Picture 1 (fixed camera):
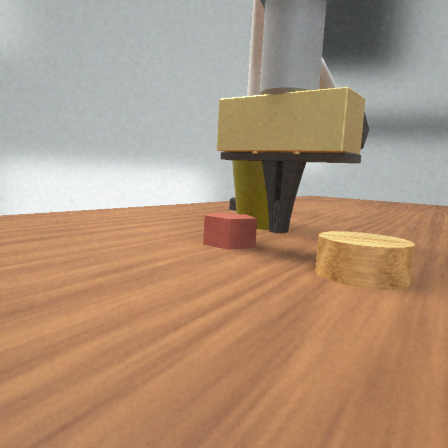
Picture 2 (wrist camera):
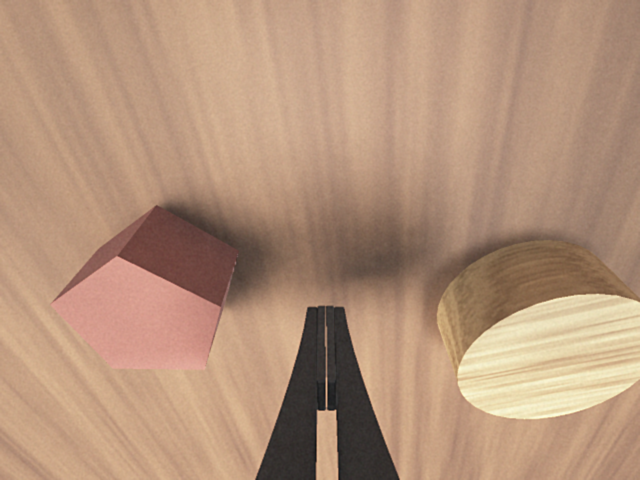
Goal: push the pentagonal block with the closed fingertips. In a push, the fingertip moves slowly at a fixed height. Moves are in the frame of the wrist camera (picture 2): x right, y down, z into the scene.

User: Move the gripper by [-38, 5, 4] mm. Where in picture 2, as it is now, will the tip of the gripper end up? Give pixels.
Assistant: [199, 334]

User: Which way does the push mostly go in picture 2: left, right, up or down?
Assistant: left

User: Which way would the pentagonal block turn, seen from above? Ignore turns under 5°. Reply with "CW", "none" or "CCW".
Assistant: CW
